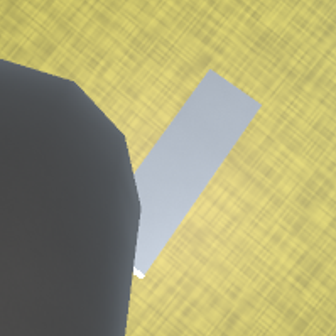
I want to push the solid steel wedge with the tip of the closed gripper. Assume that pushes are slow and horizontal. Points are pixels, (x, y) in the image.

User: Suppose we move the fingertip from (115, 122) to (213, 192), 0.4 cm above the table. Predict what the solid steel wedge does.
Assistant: It slides, and turns clockwise by about 50° (seen from above).

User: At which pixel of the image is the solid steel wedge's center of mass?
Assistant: (159, 195)
